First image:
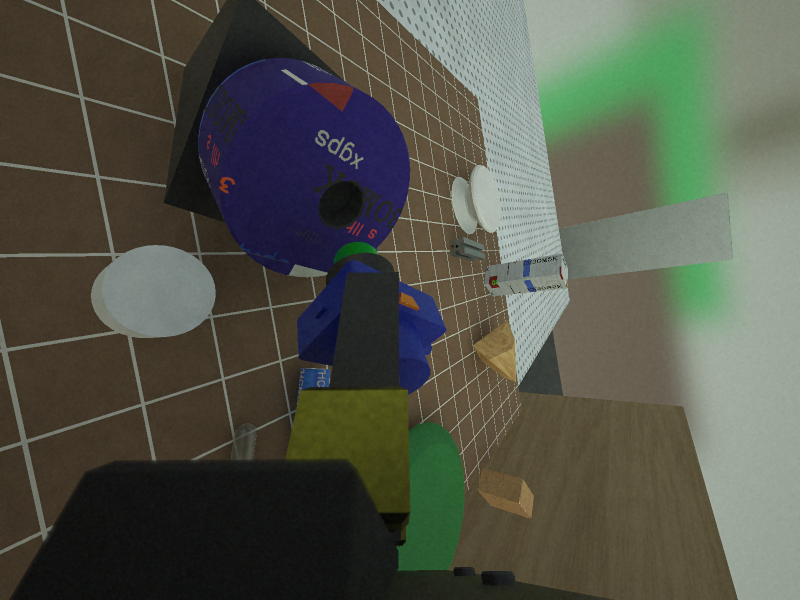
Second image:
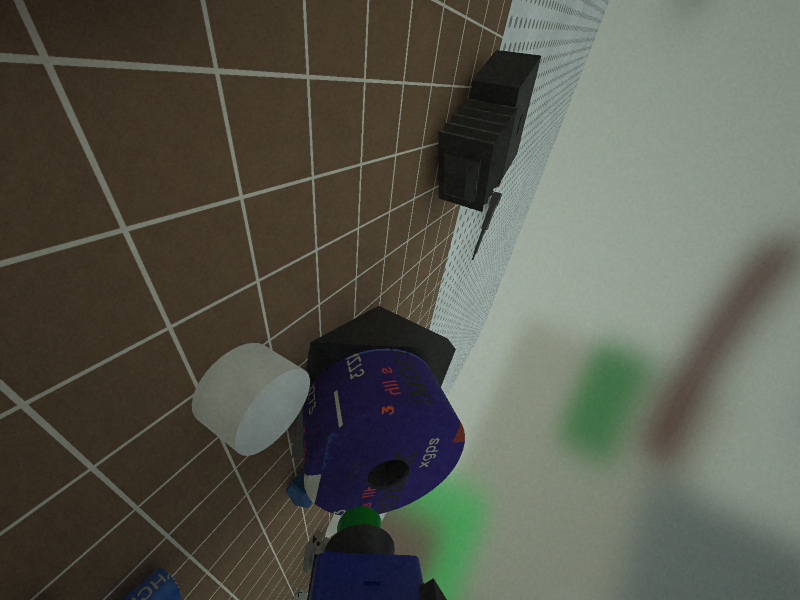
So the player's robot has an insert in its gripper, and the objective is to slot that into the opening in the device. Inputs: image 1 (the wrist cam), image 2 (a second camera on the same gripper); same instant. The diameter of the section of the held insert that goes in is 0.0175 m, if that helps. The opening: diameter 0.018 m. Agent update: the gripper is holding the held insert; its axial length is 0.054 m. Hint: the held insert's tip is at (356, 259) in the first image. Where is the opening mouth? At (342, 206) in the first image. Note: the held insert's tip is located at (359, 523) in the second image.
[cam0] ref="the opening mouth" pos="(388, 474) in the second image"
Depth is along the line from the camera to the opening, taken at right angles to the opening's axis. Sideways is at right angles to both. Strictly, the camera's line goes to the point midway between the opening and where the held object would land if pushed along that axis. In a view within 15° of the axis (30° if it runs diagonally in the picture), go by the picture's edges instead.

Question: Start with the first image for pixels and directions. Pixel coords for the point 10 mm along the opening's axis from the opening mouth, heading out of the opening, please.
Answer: (354, 218)
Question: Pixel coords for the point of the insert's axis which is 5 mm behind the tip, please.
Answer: (358, 267)
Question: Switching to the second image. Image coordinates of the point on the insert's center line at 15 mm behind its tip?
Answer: (359, 563)
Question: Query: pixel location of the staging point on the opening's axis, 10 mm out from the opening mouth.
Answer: (394, 497)
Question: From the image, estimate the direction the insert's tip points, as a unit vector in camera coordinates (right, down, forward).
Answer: [-0.13, -0.20, 0.97]
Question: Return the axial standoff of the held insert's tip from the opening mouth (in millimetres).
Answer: 13
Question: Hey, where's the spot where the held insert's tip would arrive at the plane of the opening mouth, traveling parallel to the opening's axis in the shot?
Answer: (354, 490)
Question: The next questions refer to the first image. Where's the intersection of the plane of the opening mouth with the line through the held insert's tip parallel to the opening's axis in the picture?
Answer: (341, 241)
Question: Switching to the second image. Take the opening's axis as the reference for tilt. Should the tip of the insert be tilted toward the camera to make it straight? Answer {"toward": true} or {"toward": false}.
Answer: {"toward": true}
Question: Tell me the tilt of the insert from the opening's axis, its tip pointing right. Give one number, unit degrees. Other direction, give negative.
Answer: 7.2
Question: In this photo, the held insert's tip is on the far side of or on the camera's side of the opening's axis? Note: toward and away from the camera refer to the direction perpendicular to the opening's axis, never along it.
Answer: Far side
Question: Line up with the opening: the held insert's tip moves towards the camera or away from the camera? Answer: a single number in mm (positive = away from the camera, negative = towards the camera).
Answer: -3
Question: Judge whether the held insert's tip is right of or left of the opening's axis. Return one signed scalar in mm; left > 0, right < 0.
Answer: 15
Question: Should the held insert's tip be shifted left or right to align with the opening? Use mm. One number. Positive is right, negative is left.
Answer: 15
